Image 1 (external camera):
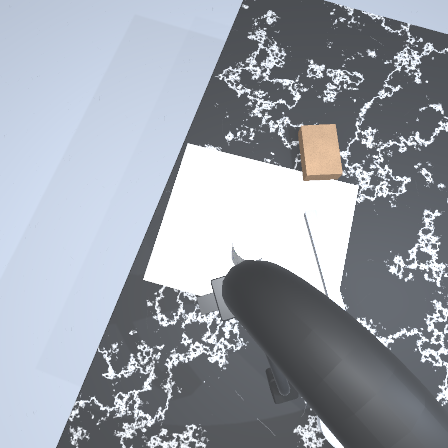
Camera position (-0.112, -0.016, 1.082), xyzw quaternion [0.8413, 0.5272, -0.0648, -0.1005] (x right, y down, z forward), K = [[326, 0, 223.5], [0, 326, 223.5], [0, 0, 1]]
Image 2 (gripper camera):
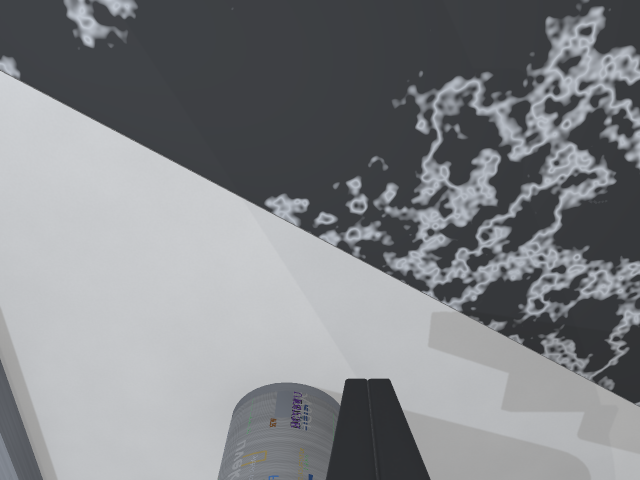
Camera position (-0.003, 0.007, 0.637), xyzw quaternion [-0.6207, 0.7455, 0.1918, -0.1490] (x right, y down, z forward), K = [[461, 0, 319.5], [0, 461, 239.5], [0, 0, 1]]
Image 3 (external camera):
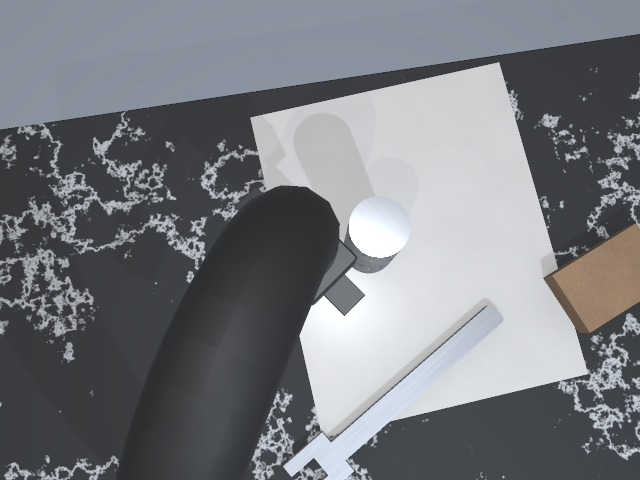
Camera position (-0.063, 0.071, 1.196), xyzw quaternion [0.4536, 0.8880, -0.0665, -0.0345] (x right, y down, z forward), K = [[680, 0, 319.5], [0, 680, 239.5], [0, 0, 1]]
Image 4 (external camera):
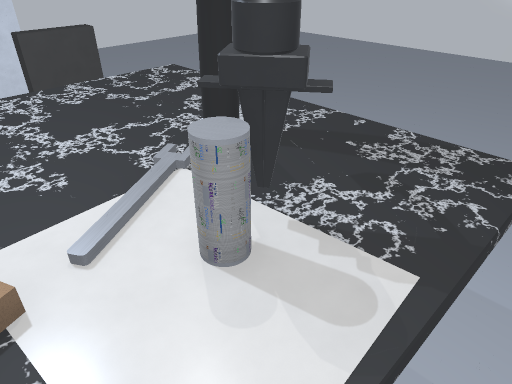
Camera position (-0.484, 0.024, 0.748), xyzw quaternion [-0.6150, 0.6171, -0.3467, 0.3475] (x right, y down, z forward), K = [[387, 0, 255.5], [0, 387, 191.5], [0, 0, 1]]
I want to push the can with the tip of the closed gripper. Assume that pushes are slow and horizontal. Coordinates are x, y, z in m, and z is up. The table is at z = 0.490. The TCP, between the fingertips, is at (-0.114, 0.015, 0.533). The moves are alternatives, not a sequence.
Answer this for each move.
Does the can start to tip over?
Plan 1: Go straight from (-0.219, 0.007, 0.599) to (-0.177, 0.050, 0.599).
Yes.
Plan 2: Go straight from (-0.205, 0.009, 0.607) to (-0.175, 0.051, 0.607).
Yes.
